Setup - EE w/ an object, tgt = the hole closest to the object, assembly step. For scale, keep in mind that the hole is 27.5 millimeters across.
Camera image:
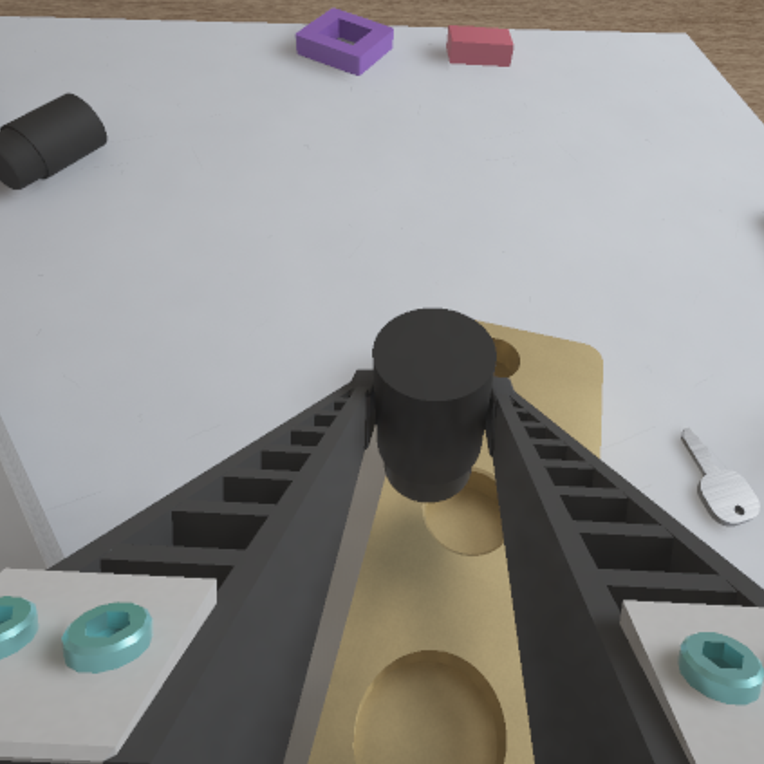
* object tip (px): (428, 465)
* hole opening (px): (469, 509)
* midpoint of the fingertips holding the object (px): (432, 397)
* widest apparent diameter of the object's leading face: 83 px
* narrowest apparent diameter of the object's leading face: 72 px
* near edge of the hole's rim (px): (459, 550)
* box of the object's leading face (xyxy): [386, 430, 469, 502]
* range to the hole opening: 20.2 cm
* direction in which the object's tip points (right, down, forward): [-0.05, 0.67, 0.74]
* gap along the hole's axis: 27.1 mm
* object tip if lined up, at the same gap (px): (483, 468)
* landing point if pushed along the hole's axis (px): (420, 506)
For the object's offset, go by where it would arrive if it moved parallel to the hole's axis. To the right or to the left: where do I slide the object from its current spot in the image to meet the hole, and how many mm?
To the right, 14.9 mm
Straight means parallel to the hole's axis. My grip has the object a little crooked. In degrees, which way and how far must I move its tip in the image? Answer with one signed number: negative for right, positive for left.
4°
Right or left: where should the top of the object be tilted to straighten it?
right
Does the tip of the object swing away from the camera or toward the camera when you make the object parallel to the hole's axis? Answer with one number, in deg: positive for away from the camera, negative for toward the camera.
3
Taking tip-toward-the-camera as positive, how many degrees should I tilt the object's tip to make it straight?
-3 degrees
